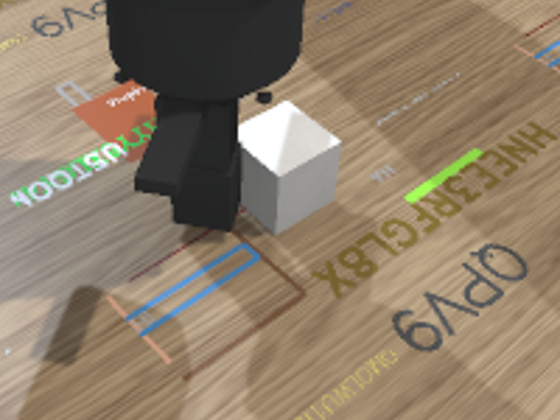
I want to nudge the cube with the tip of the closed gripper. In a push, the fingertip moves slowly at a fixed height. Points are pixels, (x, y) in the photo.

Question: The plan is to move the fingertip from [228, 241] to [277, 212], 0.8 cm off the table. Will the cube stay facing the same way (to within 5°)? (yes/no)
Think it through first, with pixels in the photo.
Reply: In the photo, it goes mostly right.
The center of mass is at [281, 166]. Projected to the push's height, it's at [280, 180].
The push's line passes below the center of mass.
Pushing right, below the center of mass, turns it counterclockwise.
Answer: no
